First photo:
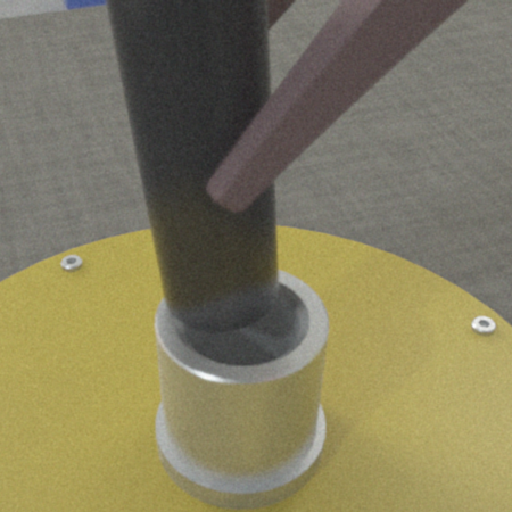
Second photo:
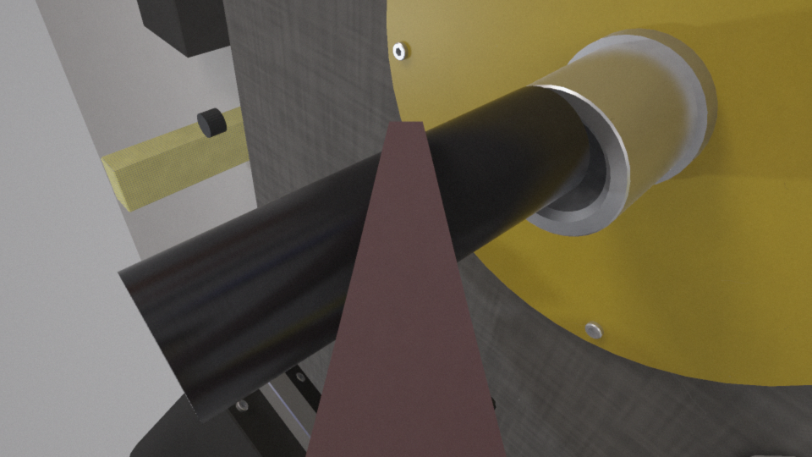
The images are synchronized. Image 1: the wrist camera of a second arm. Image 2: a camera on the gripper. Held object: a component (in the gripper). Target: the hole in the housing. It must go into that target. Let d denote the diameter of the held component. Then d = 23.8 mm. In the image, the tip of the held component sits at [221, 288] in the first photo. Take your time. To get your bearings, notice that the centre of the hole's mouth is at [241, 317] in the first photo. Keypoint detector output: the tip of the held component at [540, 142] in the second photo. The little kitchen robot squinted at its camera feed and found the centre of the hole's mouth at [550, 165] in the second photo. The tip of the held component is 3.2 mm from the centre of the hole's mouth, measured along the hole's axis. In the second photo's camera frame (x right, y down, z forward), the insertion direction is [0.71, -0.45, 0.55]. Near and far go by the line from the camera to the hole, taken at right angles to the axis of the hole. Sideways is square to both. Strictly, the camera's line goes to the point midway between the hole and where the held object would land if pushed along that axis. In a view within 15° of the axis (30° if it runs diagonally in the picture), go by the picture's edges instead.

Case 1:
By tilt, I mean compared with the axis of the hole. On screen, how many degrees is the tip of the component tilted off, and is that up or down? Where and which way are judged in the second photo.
3°, down
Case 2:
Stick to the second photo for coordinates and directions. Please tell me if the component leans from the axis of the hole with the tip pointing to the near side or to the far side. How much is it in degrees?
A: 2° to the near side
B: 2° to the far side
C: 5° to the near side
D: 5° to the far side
C
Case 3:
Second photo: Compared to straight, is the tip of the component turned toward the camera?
Yes
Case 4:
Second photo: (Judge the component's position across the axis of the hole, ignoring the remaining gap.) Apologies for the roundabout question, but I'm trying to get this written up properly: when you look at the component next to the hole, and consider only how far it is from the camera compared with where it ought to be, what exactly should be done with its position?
Move it farther from the camera
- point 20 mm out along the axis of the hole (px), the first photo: [242, 238]
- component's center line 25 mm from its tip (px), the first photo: [209, 192]
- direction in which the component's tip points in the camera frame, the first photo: [0.09, 0.69, 0.72]
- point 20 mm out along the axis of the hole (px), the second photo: [493, 204]
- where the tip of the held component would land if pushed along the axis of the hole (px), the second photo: [548, 136]
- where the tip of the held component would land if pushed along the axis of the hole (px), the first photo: [221, 300]
